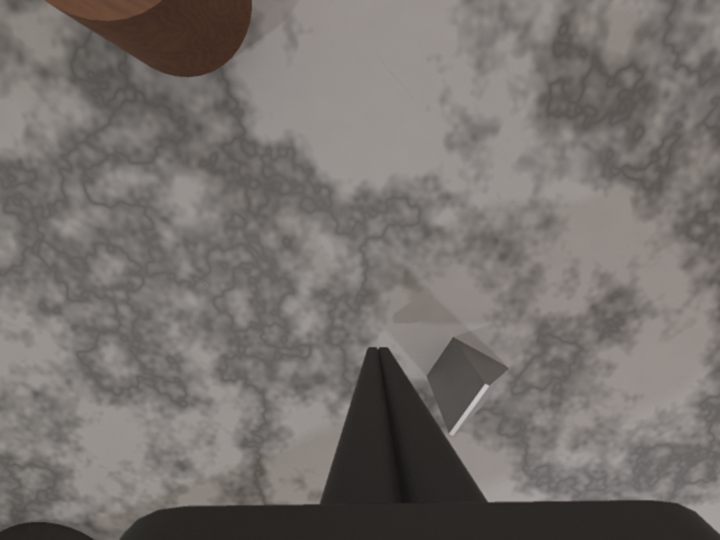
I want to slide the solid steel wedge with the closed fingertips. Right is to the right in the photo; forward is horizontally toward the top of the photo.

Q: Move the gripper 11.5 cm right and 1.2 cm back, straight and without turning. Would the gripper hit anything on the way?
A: Yes

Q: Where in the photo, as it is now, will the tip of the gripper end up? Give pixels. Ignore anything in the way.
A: [616, 372]
